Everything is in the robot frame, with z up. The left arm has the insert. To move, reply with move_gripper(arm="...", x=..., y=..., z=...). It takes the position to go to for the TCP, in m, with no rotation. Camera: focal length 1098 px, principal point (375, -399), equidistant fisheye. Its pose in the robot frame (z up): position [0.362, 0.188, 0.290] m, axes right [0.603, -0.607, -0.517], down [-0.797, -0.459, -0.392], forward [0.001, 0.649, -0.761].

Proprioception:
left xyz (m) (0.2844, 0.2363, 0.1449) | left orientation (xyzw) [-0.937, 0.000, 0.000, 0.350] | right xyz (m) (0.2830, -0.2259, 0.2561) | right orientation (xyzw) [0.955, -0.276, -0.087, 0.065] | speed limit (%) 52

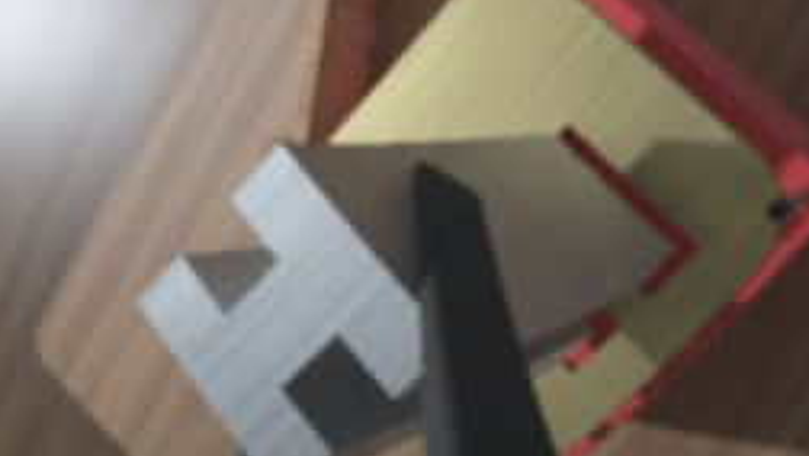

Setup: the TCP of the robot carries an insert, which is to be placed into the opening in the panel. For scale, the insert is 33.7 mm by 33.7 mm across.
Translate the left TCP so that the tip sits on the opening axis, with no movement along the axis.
move_gripper(arm="left", x=0.2833, y=0.2361, z=0.1449)

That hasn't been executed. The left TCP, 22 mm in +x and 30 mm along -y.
move_gripper(arm="left", x=0.3064, y=0.2063, z=0.1449)
